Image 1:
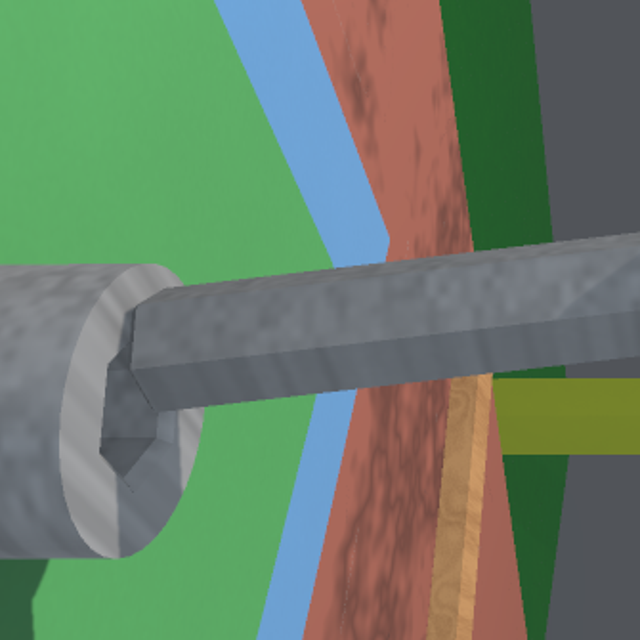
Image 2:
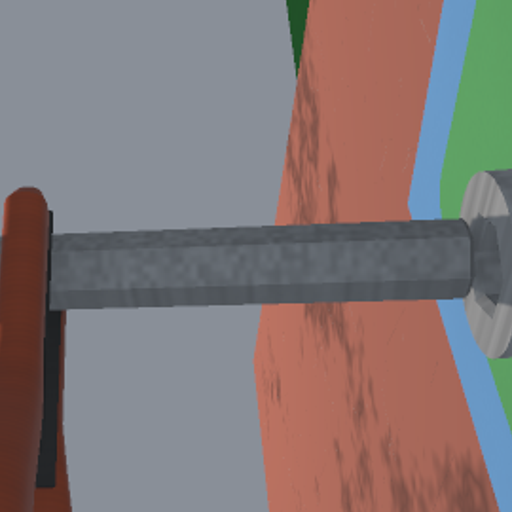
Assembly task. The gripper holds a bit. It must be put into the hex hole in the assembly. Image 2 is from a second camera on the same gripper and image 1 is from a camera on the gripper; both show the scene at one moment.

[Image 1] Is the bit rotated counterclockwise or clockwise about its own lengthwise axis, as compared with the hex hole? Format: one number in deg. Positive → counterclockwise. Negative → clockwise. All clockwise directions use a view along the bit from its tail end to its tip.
-12

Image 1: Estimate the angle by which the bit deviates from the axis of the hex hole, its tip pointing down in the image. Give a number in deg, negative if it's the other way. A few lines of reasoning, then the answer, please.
Tip at x=152, y=349
20 mm back along its center line: x=477, y=311
If it were straight, that would be at x=477, y=347
The difference has a component of 36.3 px up in the image
At about 16.77 px/mm, that's 36.3 / 16.77 = 2.2 mm
Its tail end leans asin(2.2 / 20) = 6° that way, so its tip points down in the image
Final answer: 6

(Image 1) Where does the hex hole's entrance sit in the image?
x=142, y=406

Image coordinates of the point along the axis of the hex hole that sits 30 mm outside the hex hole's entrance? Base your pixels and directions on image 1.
x=635, y=404

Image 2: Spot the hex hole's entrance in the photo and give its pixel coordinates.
x=485, y=265

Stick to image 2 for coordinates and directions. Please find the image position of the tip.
x=468, y=258

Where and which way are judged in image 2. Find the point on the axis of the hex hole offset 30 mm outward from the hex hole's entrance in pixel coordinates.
x=159, y=289

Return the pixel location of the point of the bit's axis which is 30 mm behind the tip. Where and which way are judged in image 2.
x=155, y=268

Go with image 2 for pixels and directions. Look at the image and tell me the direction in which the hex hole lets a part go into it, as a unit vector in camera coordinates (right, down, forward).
[1.00, -0.07, -0.05]

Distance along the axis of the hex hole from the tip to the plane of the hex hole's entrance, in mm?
0.5 mm

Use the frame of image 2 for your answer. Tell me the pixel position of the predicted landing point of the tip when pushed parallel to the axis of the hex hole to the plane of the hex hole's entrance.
x=473, y=258

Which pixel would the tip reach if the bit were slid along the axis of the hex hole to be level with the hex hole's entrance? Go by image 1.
x=144, y=349

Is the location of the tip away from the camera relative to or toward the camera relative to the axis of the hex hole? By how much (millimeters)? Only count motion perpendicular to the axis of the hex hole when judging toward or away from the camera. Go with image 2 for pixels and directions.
away, 3.3 mm

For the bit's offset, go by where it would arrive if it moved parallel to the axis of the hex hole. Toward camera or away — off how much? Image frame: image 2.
3.3 mm away from the camera.

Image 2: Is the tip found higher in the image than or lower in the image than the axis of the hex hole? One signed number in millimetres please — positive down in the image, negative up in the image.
-0.8
